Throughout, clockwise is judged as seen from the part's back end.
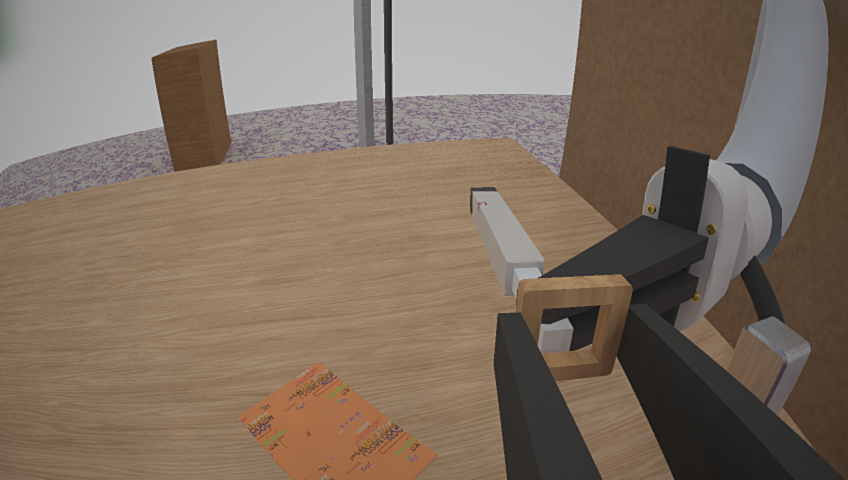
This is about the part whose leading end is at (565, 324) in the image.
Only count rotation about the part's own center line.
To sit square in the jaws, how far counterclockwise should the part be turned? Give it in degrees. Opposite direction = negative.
0
